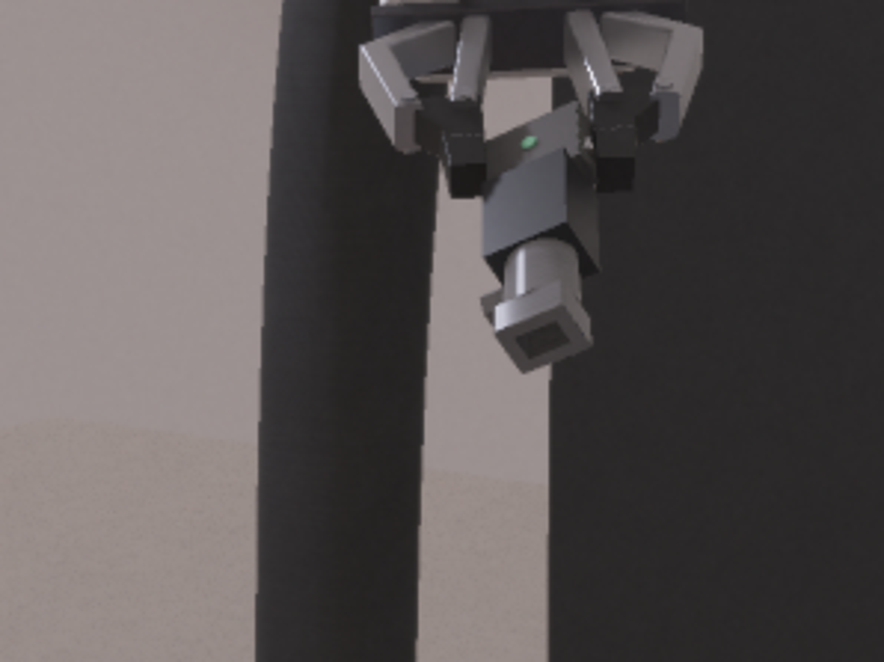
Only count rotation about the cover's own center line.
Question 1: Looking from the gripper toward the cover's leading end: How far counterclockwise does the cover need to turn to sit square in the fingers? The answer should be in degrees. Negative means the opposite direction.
28.4
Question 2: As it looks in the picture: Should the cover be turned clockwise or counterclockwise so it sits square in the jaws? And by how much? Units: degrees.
Clockwise, 28.4°
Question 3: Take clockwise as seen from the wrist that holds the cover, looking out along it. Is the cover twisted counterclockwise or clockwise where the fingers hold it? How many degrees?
Clockwise, 28.4°
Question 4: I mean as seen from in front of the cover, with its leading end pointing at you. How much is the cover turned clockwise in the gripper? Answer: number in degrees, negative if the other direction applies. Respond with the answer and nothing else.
-28.4
